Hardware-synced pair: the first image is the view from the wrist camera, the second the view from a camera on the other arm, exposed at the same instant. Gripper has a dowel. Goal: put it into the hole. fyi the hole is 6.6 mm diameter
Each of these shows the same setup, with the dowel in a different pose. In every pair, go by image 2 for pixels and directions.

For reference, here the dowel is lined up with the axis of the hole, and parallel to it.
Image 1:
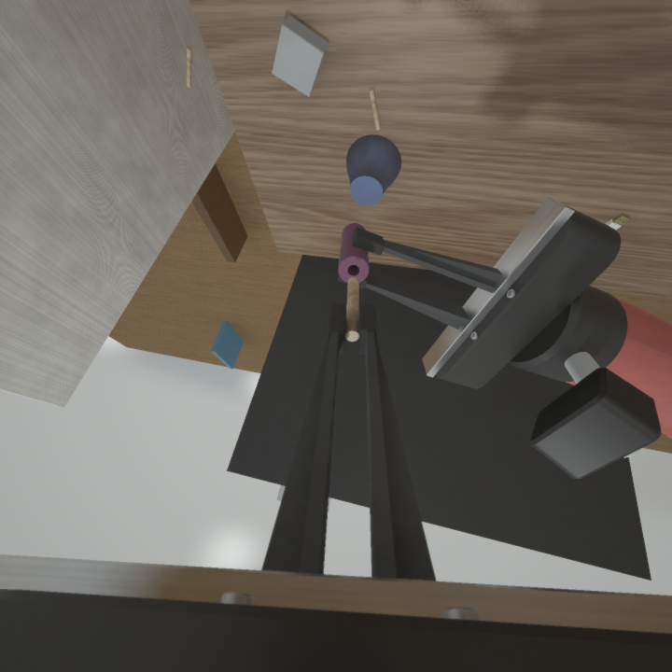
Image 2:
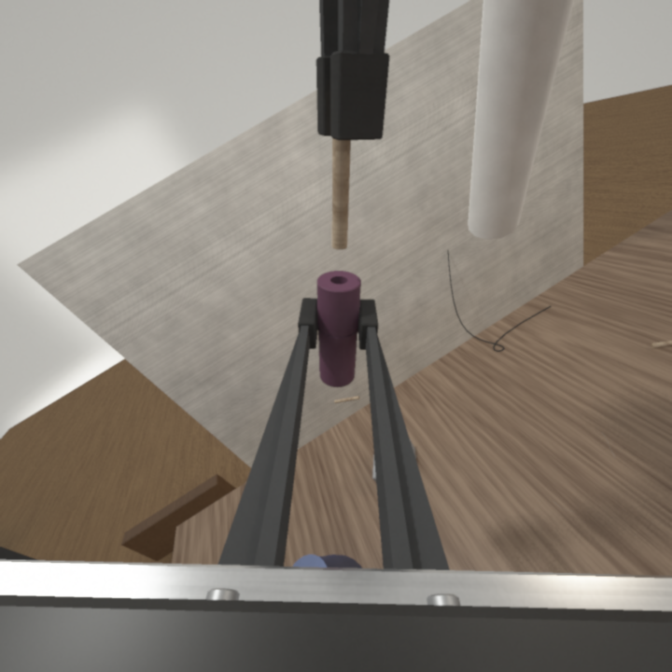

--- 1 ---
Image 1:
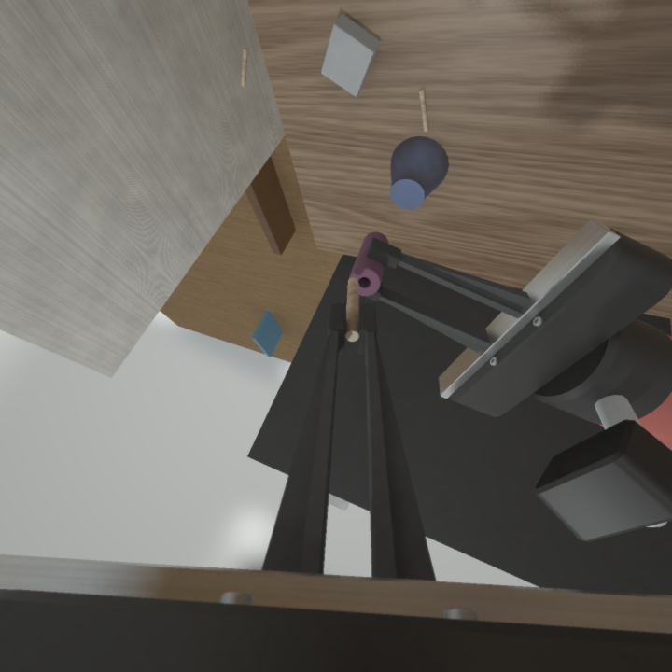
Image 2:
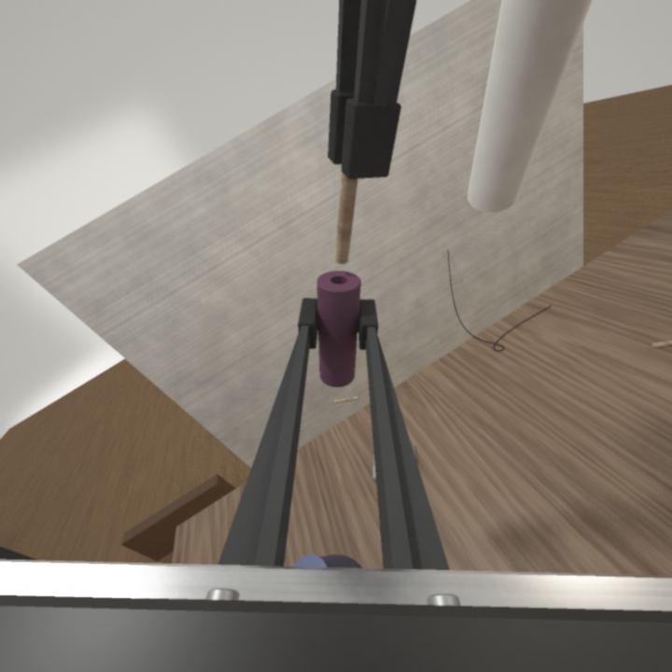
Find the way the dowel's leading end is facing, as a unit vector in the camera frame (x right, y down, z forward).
[-0.07, 0.69, 0.72]

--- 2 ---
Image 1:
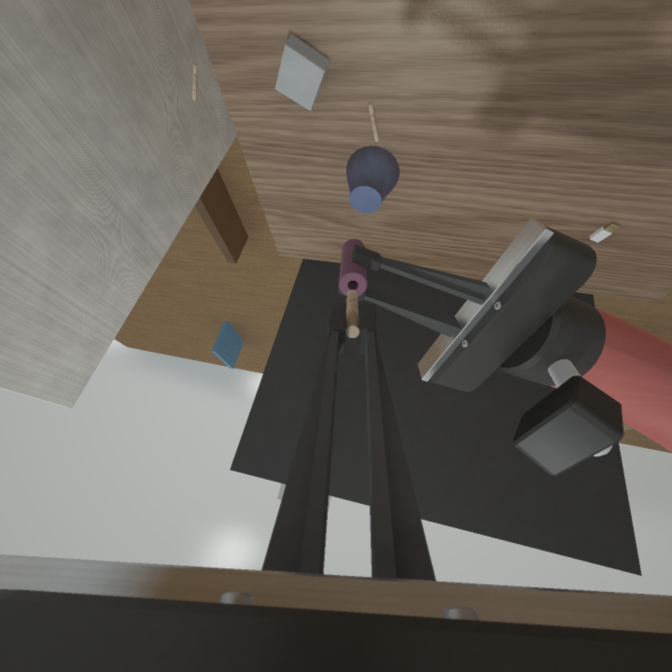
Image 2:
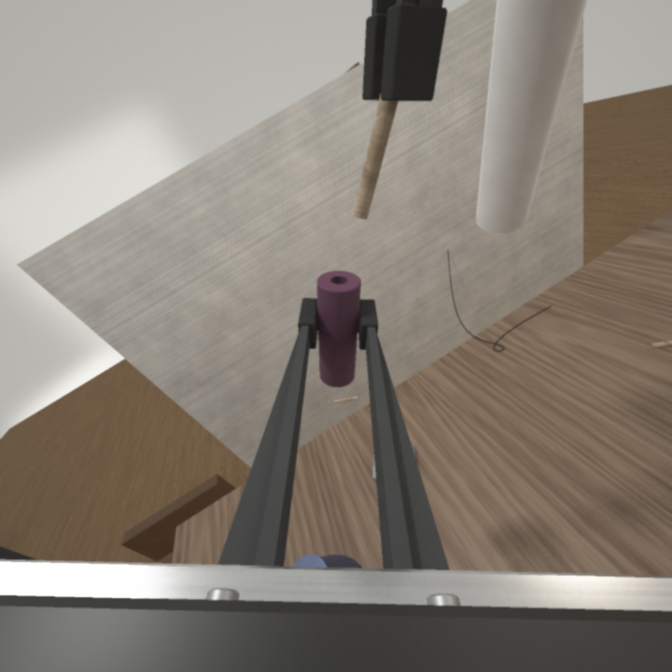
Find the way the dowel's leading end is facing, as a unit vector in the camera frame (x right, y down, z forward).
[-0.21, 0.81, 0.55]

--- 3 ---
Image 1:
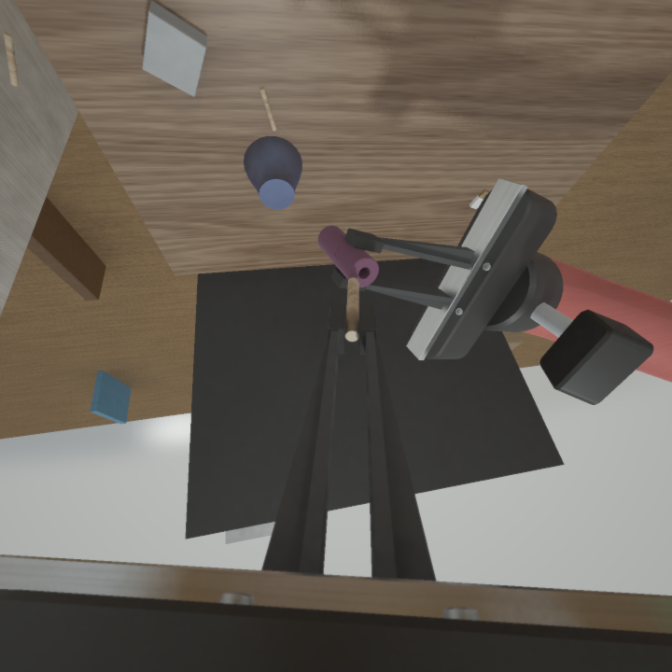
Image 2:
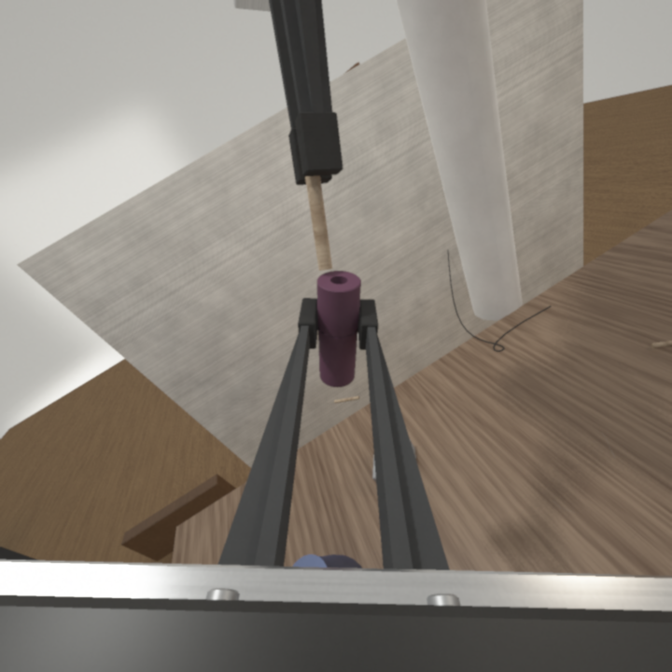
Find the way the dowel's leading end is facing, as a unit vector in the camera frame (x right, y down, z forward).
[0.13, 0.96, 0.26]

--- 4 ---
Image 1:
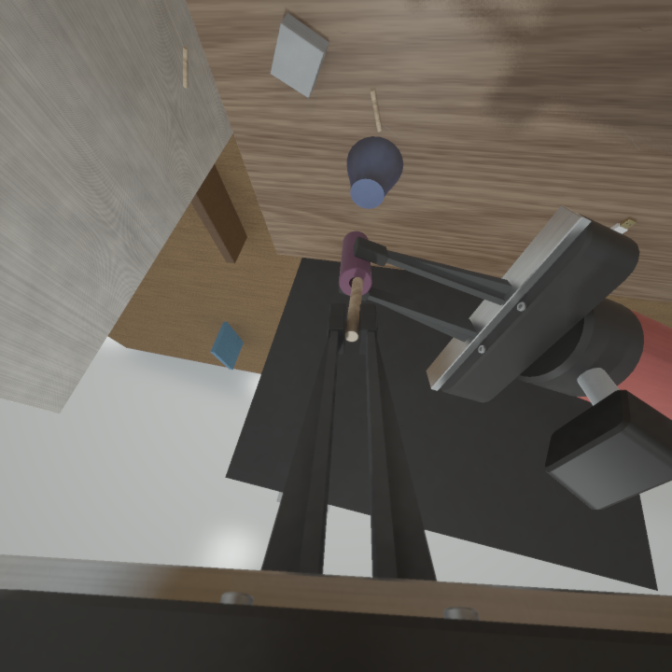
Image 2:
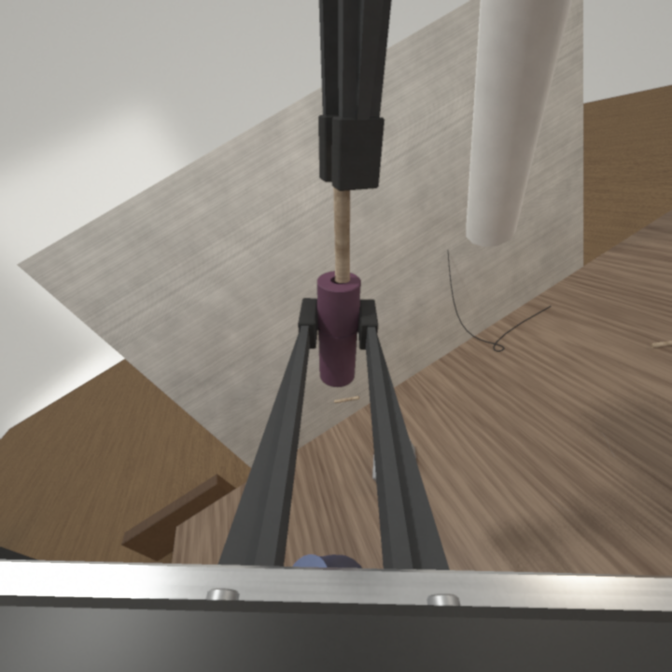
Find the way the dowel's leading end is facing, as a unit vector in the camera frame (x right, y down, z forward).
[0.02, 0.82, 0.57]
